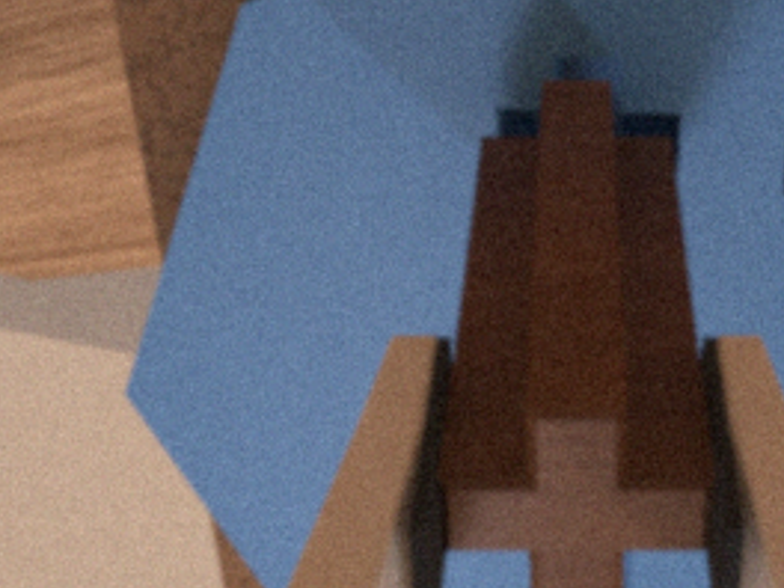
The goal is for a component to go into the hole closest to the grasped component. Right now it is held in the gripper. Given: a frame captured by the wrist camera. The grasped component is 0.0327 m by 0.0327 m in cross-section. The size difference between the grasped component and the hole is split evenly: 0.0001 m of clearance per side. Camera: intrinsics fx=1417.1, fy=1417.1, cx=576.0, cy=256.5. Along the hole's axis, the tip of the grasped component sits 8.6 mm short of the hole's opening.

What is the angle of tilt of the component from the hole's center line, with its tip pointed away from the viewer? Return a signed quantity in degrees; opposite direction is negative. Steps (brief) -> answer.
If it were straight, the component would be seen about 29° from end-on
It's seen about 27° from end-on
Its tail end leans 29 - 27 = 2° toward the viewer, so its tip points away from the viewer
Final answer: +2
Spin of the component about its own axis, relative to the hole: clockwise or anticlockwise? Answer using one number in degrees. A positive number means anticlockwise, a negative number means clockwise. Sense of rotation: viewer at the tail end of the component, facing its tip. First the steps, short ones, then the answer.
Across its tip, its midline runs from (490, 163) to (662, 163)
Matched to the hole, that would run from (490, 163) to (662, 163)
So it's rolled about 0°
Final answer: 0
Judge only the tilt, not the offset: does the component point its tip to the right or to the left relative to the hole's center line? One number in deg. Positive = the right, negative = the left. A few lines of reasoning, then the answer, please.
Tip at (576, 163)
50 mm back along its center line: (576, 321)
If it were straight, that would be at (552, 330)
The difference has a component of 22.1 px to the right
At about 6.89 px/mm, that's 22.1 / 6.89 = 3.2 mm
Its tail end leans asin(3.2 / 50) = 4° that way, so its tip points to the left
Final answer: -4
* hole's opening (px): (588, 140)
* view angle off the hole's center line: 28°
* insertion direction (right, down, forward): [0.07, -0.54, 0.84]
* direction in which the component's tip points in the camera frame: [0.00, -0.51, 0.86]
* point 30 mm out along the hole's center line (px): (577, 227)
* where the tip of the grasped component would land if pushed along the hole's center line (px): (579, 140)
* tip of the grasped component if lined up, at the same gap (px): (585, 163)
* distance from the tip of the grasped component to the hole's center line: 1.6 mm
